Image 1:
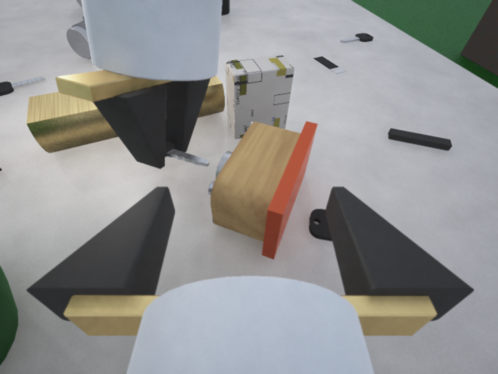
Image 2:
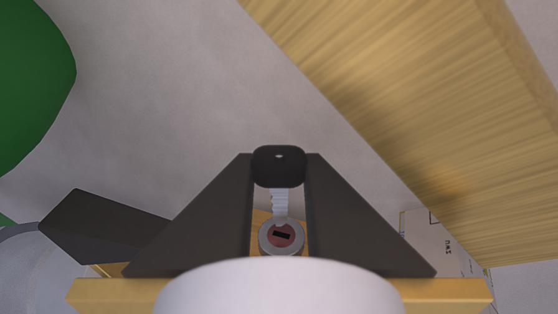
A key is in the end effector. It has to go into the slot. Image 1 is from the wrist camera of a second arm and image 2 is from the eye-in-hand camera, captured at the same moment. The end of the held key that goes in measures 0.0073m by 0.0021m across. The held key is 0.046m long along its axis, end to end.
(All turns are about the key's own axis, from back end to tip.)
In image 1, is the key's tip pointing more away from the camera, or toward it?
toward
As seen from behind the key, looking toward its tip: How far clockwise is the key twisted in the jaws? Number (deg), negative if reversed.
0
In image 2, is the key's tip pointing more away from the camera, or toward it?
away
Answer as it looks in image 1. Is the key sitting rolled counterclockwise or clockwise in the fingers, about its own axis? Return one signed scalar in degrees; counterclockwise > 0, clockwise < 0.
0
